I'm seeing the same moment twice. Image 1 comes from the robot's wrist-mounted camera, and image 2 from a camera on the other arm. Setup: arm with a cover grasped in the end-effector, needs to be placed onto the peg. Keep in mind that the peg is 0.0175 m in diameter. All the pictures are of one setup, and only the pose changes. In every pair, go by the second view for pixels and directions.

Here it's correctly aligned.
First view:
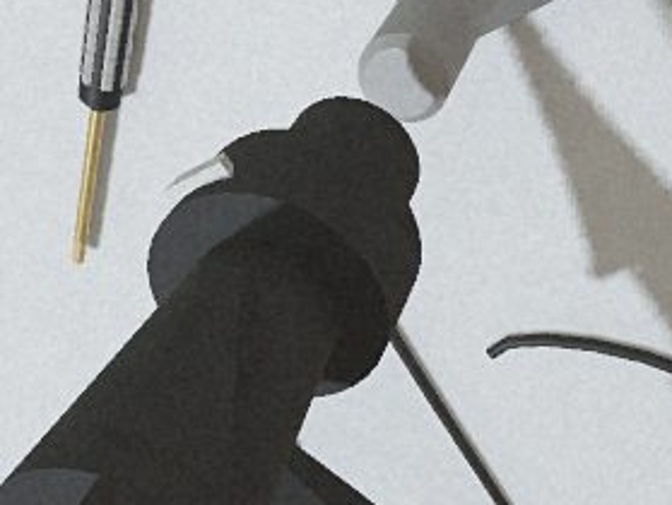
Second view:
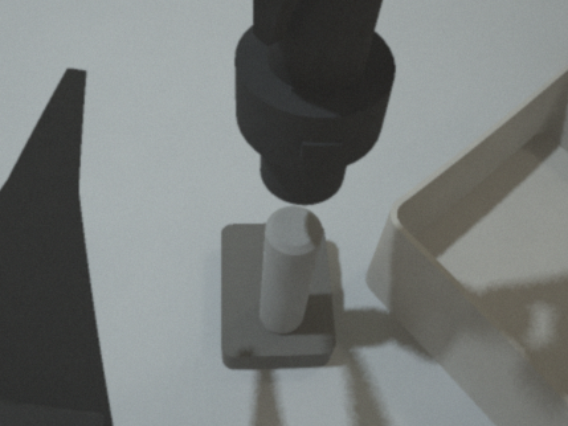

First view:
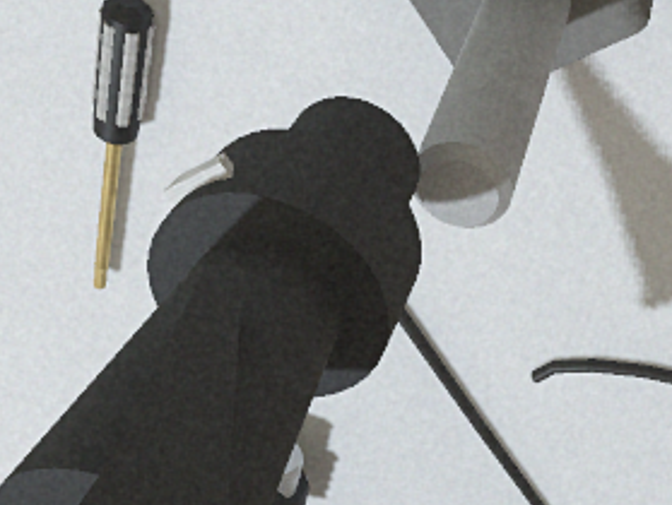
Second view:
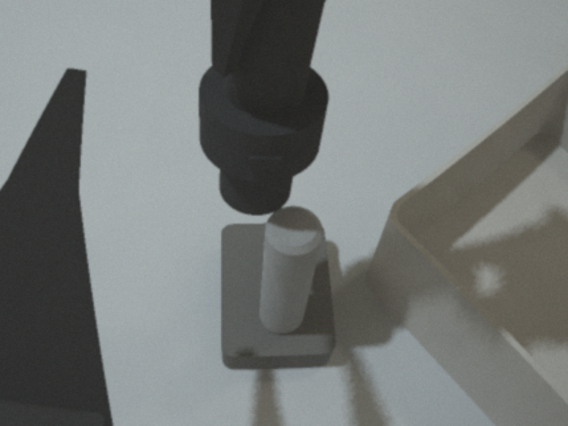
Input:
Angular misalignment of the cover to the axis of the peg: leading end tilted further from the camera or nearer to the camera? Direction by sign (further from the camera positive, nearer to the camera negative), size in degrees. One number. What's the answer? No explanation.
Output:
-5.6
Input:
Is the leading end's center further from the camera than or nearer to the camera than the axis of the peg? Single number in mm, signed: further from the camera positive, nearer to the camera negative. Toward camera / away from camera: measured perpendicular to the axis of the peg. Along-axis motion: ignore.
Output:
12.1
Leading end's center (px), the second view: [255, 187]
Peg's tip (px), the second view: [294, 226]
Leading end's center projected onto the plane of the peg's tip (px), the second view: [254, 190]
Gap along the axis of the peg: 1.3 mm

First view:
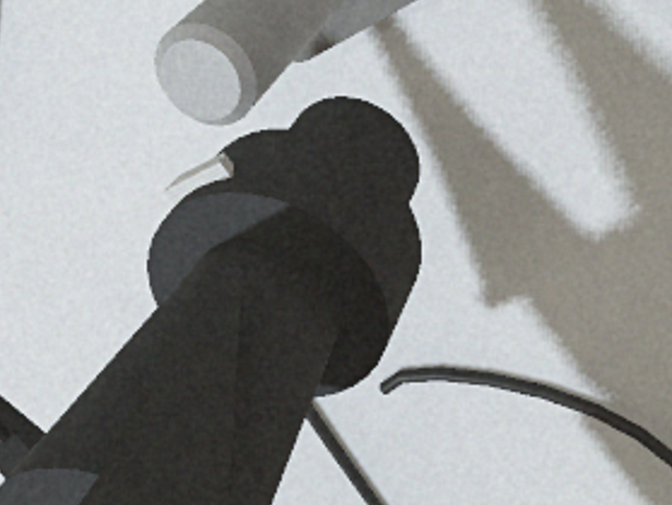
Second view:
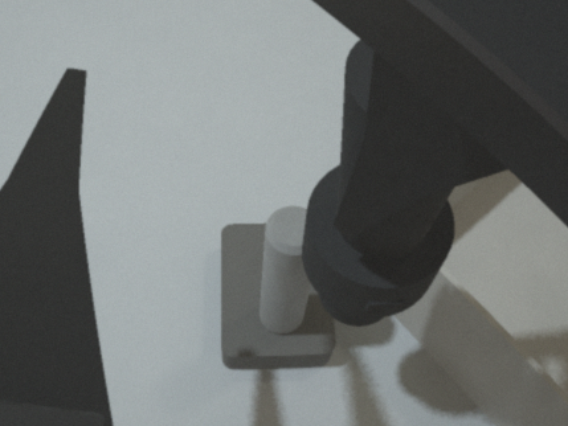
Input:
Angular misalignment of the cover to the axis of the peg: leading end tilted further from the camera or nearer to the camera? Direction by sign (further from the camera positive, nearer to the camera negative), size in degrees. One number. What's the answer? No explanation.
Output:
2.0
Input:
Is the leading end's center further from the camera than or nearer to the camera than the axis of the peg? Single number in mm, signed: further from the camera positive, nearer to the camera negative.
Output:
-16.2
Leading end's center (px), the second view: [357, 290]
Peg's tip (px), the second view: [294, 226]
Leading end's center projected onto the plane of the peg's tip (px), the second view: [356, 291]
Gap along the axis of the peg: 1.0 mm

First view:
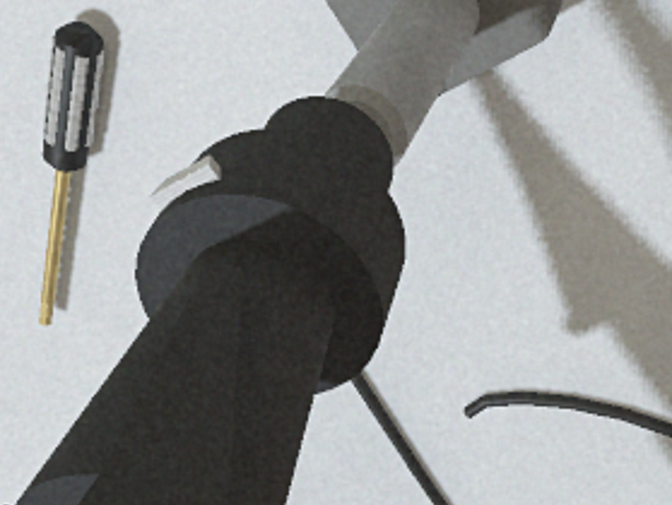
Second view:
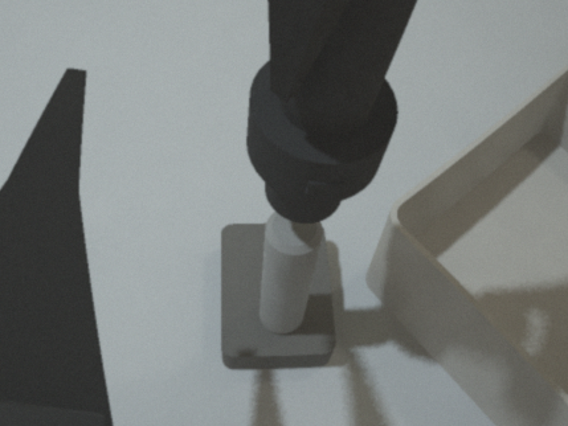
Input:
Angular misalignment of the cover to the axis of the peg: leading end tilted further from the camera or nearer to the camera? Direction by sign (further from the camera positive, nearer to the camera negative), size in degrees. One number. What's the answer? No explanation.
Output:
4.3
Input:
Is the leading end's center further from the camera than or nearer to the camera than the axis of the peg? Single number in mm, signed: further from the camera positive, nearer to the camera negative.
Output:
3.2
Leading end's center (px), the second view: [303, 189]
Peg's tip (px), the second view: [294, 226]
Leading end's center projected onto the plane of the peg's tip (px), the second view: [299, 218]
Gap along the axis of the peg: 15.3 mm

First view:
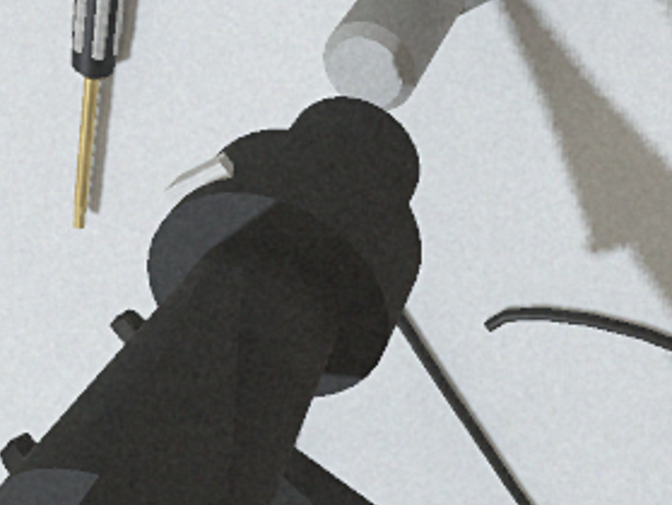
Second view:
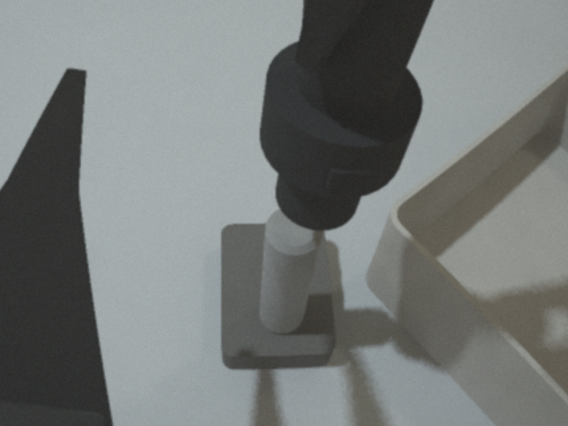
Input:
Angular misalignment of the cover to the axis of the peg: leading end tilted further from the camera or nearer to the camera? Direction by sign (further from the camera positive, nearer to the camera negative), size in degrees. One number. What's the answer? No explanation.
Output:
-2.4
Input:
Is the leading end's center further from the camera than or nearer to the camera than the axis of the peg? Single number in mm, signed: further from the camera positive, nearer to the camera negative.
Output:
-4.1
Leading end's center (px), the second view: [316, 196]
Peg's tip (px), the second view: [294, 226]
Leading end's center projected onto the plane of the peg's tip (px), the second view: [308, 240]
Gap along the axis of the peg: 23.2 mm
